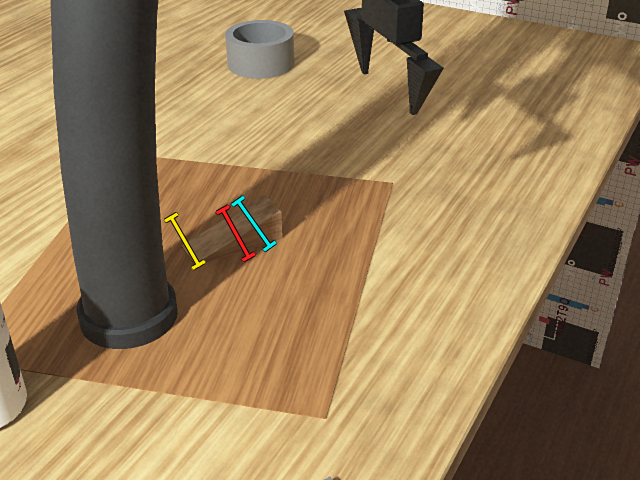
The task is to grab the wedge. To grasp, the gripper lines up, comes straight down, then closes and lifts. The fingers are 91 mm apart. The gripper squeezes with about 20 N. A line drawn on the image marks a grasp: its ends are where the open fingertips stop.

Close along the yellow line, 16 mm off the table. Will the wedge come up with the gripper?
No

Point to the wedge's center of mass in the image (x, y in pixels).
(243, 230)
